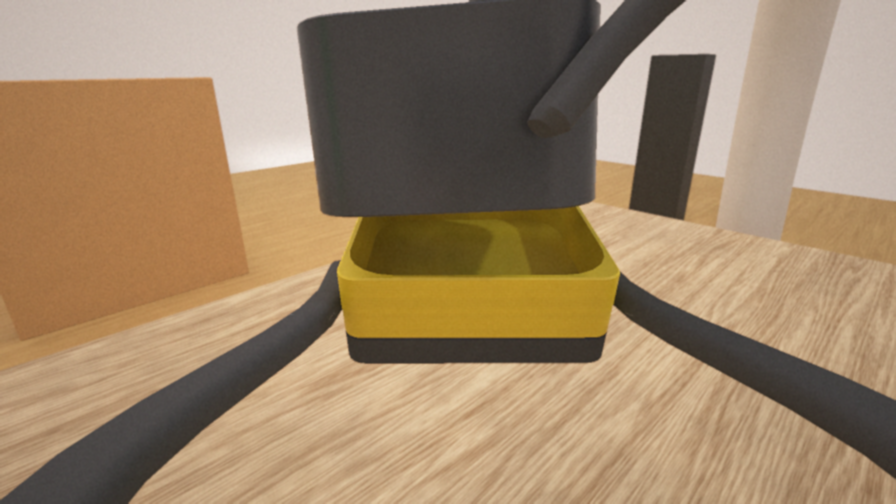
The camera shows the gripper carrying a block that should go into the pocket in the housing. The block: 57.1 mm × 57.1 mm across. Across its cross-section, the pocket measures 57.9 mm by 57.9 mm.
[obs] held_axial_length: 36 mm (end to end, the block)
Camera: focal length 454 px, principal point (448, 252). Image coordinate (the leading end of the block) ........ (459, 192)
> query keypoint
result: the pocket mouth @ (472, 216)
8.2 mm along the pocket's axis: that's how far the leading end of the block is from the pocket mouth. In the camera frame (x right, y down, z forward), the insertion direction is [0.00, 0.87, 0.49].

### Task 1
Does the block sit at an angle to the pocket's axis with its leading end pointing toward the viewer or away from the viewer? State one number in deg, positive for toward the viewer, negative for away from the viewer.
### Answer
14

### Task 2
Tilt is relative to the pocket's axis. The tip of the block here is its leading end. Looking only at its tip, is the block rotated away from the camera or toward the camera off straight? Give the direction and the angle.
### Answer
Toward the camera, 14°

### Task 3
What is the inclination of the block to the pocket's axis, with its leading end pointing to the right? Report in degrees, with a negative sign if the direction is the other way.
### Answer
4

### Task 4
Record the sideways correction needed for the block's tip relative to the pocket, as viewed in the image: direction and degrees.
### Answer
Left, 4°

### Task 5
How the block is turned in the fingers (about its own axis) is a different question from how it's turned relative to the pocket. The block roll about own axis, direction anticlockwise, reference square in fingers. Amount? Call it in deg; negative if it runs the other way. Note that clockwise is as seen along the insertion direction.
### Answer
-31

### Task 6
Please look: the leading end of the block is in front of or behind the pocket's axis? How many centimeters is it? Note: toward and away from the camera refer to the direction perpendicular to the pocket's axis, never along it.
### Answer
In front, 0.36 cm

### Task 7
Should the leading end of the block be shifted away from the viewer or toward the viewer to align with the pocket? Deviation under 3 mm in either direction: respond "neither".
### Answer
Away

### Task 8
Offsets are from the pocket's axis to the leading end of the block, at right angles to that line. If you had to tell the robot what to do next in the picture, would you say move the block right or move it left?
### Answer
I'd say move it right.

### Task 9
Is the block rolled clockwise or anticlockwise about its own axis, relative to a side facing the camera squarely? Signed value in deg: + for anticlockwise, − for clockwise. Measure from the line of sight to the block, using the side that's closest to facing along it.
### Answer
-3

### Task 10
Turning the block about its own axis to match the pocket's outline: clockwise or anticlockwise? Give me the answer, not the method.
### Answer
Anticlockwise

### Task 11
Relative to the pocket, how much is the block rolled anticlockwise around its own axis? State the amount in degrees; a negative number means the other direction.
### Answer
-4
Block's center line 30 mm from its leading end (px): (453, 63)
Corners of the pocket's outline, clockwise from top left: (377, 178), (558, 178), (618, 274), (340, 275)
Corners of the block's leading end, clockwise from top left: (304, 219), (373, 184), (558, 175), (607, 207)
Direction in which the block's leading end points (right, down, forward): [0.06, 0.96, 0.26]
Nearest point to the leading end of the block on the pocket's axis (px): (473, 187)
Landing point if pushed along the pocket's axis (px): (459, 222)
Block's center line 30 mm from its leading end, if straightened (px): (461, 62)
